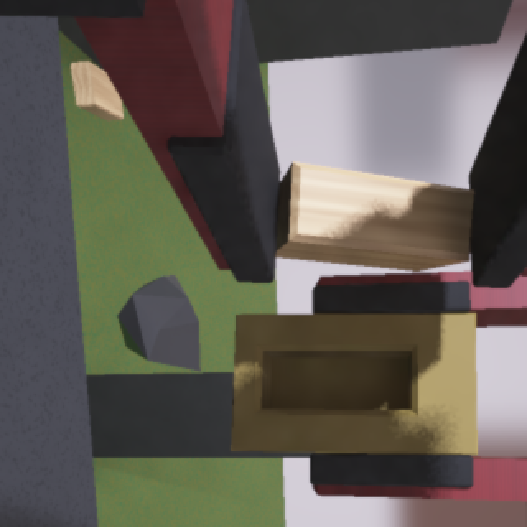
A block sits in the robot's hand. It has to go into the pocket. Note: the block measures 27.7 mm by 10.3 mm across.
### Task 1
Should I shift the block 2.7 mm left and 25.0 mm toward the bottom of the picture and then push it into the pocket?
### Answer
No. Swing the block's tail end 20° left and 14° toward the top of the picture, pivoting on its leading end. Then make that move, and push it straight in.
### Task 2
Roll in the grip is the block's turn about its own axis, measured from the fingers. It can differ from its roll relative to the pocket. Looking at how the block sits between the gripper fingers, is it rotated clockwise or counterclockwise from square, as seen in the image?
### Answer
Clockwise
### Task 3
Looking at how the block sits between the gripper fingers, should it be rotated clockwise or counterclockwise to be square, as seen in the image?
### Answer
Counterclockwise
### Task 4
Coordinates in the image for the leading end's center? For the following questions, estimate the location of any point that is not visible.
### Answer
(347, 235)
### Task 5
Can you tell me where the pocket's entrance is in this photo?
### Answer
(335, 379)
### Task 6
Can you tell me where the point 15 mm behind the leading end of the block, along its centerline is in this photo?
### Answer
(375, 220)
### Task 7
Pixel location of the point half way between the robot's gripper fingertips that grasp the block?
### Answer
(373, 227)
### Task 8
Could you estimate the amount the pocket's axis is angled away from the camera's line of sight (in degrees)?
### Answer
8
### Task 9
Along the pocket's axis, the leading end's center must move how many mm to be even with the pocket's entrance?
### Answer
Unclear from nearly end-on: probably 0 to 11 mm. A side view would help.
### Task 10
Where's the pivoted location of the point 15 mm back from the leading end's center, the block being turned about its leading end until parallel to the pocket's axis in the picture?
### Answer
(341, 195)
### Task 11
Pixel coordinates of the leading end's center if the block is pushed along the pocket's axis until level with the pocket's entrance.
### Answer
(349, 251)
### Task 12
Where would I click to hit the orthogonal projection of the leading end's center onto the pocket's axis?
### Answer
(332, 374)
